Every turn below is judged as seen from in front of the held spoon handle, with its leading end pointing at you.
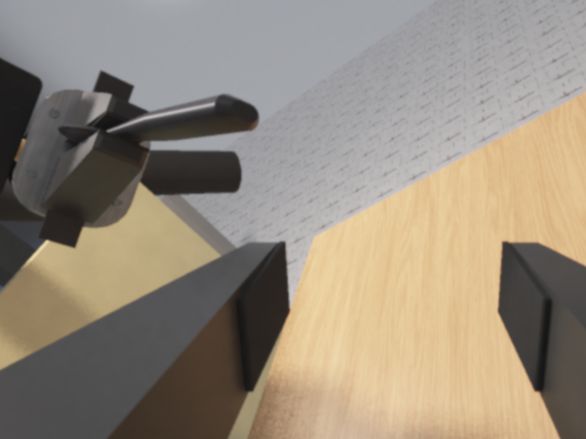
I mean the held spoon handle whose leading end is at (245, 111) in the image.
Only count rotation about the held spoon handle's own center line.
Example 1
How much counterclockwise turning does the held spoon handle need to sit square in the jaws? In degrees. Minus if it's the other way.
-6
